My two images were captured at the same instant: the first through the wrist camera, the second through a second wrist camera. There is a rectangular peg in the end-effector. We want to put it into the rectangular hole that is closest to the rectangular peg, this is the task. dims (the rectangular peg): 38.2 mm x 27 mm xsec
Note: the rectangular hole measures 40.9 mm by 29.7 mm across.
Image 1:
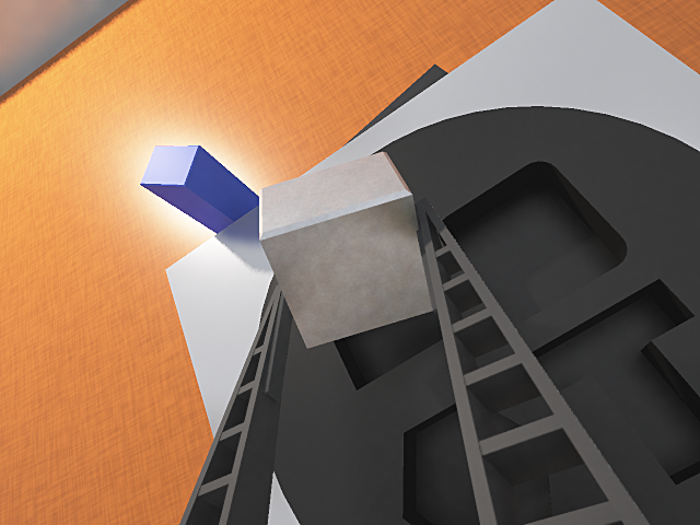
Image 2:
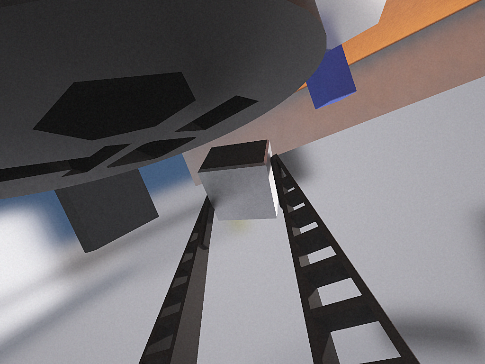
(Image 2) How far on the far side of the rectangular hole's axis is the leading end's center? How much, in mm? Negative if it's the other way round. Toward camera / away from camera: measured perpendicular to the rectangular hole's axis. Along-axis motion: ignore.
1.7
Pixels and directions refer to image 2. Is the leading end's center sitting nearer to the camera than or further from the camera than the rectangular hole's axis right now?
further
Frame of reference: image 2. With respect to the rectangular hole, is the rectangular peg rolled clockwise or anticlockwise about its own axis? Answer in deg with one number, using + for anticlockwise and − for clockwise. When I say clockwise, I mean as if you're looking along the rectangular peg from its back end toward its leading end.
-7
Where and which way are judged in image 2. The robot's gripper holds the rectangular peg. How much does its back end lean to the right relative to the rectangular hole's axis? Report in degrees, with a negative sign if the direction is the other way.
-4
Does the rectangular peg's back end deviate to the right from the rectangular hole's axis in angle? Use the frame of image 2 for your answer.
no
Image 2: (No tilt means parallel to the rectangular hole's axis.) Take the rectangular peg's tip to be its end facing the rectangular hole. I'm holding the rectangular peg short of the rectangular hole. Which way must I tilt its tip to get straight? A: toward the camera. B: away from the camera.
B
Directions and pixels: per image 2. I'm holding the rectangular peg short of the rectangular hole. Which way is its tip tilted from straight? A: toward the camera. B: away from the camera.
A
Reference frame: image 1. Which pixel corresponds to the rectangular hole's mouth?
[386, 324]
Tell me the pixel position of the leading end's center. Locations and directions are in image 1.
[362, 302]
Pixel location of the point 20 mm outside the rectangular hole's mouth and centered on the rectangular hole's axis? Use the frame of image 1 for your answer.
[368, 309]
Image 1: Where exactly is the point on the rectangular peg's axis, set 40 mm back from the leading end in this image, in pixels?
[328, 193]
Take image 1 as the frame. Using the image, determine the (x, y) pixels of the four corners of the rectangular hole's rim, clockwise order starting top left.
[323, 319], [415, 260], [458, 329], [356, 390]
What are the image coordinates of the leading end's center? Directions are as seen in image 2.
[234, 153]
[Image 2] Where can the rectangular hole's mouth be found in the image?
[217, 116]
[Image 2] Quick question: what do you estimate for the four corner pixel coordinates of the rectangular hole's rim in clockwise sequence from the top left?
[173, 132], [236, 95], [259, 101], [205, 130]
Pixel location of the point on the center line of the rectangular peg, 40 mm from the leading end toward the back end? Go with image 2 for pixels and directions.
[249, 204]
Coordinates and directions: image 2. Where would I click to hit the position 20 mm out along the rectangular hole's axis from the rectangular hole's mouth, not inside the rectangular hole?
[231, 150]
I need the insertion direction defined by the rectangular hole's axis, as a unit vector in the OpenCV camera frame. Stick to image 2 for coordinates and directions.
[-0.37, -0.93, -0.09]
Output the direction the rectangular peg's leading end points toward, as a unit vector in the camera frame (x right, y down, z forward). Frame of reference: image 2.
[-0.24, -0.78, -0.59]
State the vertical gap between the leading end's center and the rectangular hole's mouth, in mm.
22.5 mm
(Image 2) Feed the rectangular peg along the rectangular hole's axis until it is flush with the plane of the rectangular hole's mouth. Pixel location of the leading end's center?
[219, 116]
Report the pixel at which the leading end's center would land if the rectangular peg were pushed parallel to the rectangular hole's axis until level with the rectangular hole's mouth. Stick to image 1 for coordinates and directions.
[384, 319]
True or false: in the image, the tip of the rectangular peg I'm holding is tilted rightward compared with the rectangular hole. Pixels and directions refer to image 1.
False
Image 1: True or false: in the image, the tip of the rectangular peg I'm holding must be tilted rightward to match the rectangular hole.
True
